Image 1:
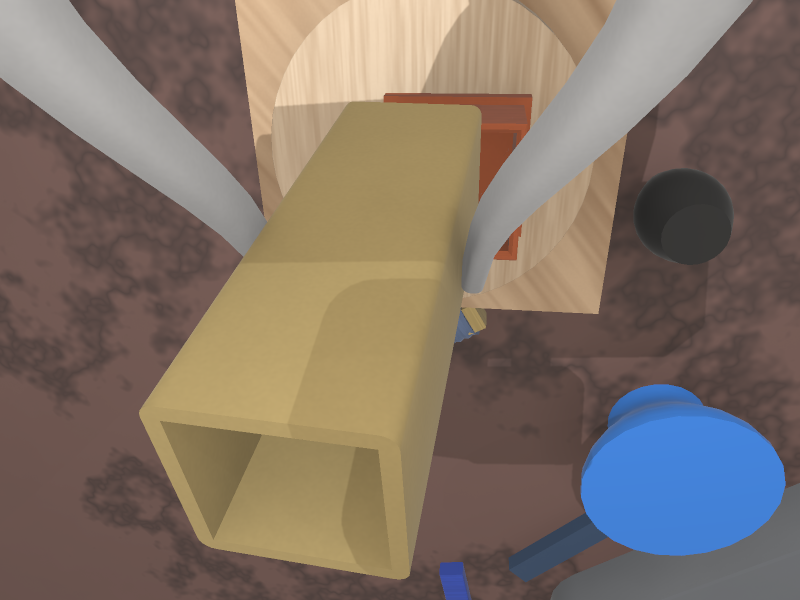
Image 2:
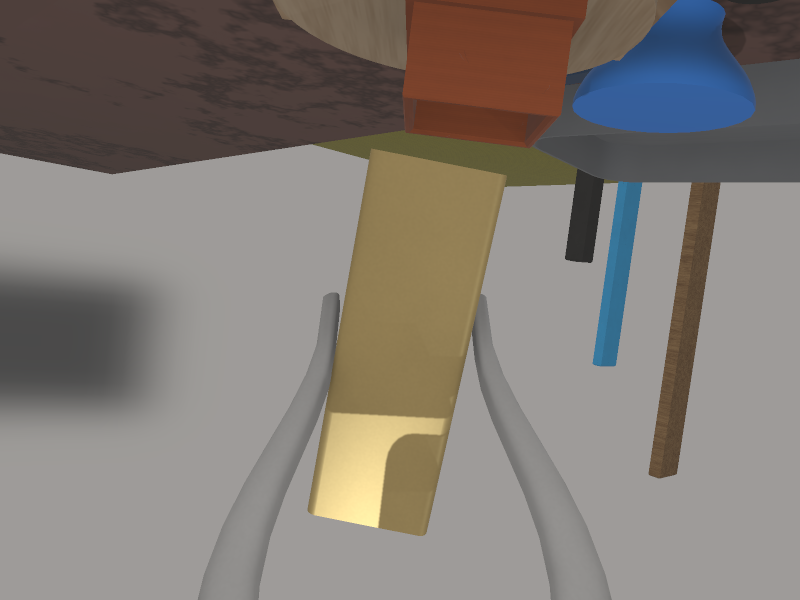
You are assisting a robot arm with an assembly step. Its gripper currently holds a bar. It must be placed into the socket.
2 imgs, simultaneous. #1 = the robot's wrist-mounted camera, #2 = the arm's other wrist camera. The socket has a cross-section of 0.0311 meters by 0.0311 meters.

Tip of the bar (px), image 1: x=414, y=167
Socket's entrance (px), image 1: x=450, y=194
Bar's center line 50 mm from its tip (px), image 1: x=360, y=304
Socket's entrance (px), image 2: x=473, y=125
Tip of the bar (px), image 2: x=438, y=162
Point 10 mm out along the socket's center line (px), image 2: x=468, y=165
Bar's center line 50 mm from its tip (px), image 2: x=398, y=360
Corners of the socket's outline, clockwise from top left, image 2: x=412, y=100, x=548, y=117, x=523, y=146, x=412, y=132
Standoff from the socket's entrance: 12 mm
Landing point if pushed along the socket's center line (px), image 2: x=445, y=110
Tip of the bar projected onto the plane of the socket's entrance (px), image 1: x=419, y=152

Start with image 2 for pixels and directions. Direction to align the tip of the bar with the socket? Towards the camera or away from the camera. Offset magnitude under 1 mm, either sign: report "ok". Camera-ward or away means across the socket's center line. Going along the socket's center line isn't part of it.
Away

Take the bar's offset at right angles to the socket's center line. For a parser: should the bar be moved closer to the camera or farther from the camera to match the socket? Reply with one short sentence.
It should be moved farther from the camera.

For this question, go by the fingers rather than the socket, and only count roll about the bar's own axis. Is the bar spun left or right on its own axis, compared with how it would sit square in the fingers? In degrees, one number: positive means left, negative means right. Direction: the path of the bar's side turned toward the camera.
3

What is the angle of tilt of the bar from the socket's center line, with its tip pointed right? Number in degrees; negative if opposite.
4

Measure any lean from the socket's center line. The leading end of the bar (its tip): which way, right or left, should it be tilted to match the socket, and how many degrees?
Left, 4°

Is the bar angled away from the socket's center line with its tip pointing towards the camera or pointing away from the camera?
Towards

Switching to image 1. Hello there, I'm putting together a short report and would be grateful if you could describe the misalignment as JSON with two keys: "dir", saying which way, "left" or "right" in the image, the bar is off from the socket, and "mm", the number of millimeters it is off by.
{"dir": "left", "mm": 10}
